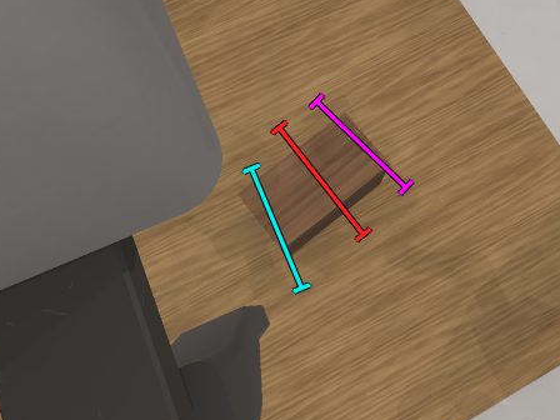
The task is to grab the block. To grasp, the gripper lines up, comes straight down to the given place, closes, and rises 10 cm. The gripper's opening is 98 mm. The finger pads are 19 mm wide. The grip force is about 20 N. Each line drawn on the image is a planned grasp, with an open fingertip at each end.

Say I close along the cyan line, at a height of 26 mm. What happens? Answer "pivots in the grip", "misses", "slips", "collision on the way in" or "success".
success
